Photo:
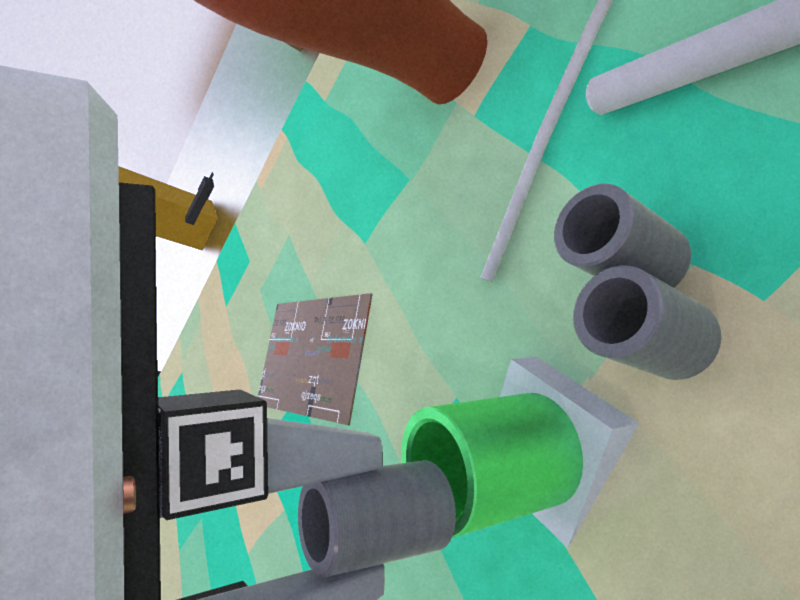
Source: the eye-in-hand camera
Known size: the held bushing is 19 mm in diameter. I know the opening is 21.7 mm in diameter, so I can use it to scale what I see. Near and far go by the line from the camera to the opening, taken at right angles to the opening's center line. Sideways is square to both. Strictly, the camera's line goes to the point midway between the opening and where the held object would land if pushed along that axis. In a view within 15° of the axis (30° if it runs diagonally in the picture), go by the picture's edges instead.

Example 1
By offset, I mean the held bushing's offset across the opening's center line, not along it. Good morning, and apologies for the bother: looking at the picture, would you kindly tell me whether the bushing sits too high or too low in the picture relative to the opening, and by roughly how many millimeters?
Too low, by 6.6 mm

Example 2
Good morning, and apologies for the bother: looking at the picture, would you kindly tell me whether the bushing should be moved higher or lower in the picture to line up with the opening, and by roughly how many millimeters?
Higher, by 6.6 mm

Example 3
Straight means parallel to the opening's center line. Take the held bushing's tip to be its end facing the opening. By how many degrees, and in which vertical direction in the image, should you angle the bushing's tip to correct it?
3.6° up

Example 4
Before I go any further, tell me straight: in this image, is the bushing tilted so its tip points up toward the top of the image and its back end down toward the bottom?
No
